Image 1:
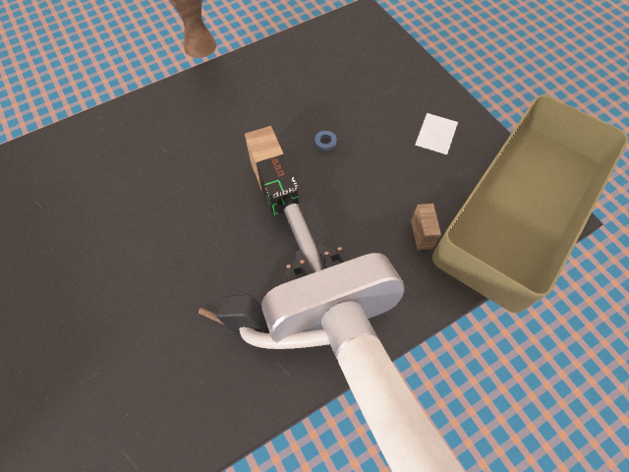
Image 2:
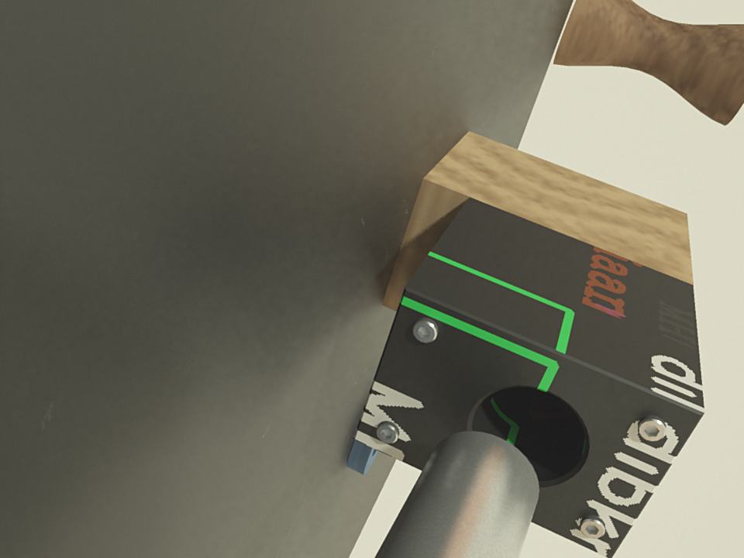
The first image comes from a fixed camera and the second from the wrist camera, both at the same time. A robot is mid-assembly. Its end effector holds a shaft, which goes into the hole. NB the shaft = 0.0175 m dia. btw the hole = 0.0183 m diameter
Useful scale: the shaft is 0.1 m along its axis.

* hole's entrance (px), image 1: x=285, y=200
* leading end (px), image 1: x=290, y=206
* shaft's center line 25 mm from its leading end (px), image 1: x=298, y=225
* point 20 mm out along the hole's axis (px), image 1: x=290, y=214
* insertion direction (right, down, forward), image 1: [-0.36, -0.84, 0.41]
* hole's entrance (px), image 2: x=526, y=437
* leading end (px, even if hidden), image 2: x=485, y=471
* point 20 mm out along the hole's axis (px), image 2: x=504, y=520
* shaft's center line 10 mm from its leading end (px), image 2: x=468, y=512
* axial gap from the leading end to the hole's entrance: 7.4 mm
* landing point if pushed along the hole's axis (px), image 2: x=494, y=443
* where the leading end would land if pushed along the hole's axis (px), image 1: x=288, y=201
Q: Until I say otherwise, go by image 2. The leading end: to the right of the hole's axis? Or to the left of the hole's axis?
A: left
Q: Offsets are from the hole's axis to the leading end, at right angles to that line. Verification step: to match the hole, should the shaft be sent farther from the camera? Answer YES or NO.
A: NO
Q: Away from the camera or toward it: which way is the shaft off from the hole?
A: away
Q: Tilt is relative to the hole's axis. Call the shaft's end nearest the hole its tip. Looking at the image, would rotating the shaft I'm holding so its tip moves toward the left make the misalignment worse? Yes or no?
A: No
